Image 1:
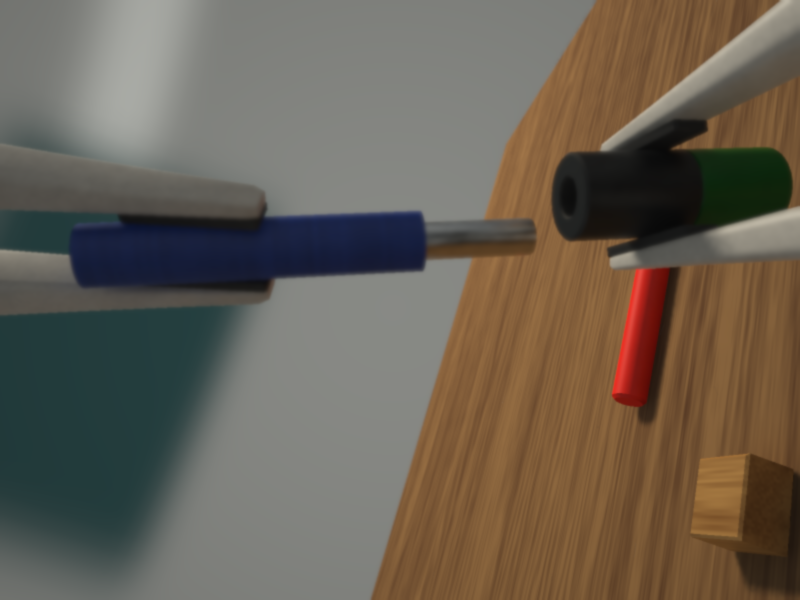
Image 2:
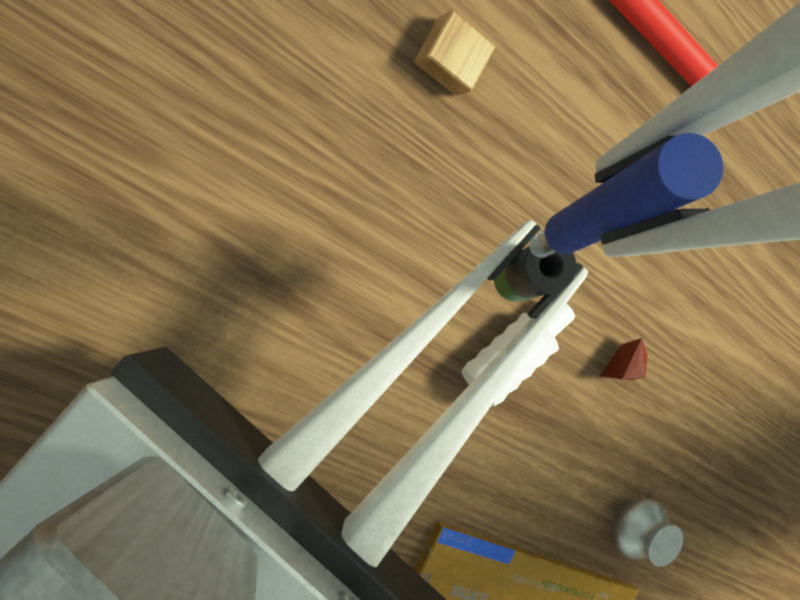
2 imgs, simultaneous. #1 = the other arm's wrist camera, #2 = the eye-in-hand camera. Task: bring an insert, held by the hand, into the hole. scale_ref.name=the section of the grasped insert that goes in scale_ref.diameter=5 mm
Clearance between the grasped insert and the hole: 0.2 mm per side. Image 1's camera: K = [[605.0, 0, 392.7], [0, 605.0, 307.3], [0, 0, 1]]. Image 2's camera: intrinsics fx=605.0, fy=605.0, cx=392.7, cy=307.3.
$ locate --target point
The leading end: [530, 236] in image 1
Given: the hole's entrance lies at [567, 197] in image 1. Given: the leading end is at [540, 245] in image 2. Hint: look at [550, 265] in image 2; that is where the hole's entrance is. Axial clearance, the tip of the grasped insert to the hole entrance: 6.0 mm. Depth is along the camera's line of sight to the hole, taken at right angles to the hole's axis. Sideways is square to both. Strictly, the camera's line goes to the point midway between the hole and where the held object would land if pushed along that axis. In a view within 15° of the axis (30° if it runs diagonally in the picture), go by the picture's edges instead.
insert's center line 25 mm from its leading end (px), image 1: [345, 244]
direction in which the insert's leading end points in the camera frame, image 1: [0.99, -0.06, 0.13]
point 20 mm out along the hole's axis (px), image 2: [585, 251]
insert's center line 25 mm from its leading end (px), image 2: [585, 222]
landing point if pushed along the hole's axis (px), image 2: [532, 250]
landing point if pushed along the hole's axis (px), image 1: [571, 234]
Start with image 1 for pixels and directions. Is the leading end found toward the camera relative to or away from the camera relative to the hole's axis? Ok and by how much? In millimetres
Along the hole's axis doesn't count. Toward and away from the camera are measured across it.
toward, 1 mm
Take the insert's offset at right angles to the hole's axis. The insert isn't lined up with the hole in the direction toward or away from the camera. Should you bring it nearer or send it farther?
Farther
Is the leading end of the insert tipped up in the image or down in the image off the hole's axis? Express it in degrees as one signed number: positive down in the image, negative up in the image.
0
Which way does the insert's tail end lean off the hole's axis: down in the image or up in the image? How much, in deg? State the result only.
0 deg
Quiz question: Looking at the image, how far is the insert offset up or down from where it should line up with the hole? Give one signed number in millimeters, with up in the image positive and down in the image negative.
-5 mm
